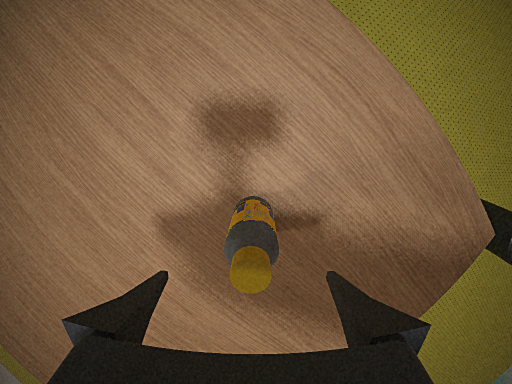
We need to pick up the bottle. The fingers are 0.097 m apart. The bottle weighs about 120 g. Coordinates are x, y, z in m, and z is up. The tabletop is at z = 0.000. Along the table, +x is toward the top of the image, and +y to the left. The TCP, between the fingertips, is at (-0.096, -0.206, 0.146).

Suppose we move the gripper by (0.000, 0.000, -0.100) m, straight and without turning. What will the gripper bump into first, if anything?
The bottle

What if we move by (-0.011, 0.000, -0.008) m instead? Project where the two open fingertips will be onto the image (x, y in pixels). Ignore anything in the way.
(174, 282) and (321, 283)

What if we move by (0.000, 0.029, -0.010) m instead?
(133, 263) and (277, 268)

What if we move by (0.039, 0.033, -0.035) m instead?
(135, 198) and (270, 197)

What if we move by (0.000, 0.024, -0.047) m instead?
(158, 241) and (281, 243)

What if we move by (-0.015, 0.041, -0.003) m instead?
(118, 284) and (258, 293)

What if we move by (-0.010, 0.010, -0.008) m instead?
(160, 279) and (307, 282)

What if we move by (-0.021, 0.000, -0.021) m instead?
(180, 283) and (316, 283)

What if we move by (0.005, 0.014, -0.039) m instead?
(165, 240) and (295, 241)
